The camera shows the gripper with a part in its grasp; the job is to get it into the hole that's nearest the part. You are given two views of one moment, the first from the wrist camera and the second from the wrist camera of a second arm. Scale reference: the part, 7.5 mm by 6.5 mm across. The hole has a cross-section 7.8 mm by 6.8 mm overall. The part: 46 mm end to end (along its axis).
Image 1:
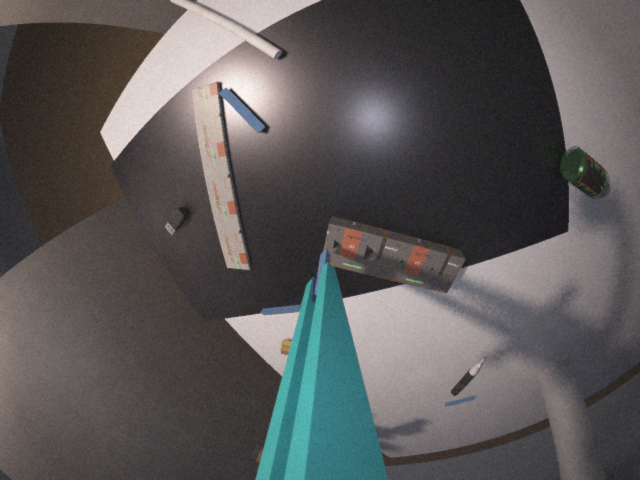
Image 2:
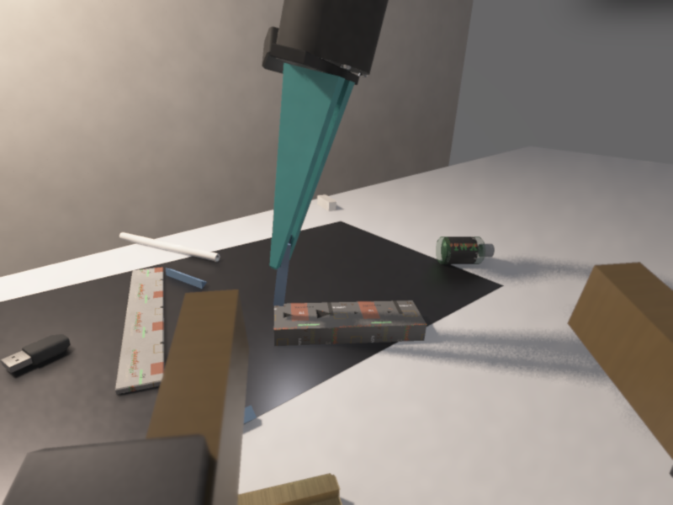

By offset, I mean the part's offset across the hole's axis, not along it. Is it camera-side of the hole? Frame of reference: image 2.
Yes.
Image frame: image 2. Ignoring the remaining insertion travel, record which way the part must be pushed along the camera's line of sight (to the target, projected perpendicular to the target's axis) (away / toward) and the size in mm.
Away, 2.5 mm
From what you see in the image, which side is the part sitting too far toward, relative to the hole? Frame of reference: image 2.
The left
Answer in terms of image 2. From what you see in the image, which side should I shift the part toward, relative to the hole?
The right
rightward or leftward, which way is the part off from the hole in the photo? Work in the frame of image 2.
leftward
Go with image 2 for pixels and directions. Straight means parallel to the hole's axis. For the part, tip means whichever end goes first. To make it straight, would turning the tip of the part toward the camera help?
No
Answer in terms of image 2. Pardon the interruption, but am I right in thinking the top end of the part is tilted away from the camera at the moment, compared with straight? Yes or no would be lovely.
Yes
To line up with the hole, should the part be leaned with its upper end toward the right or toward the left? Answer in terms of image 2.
Its upper end should be leaned toward the left.
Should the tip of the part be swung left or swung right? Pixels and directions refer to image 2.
It should be swung right.
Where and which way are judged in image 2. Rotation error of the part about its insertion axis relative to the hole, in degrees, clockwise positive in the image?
+27
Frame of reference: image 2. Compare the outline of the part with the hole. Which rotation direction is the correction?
Counterclockwise
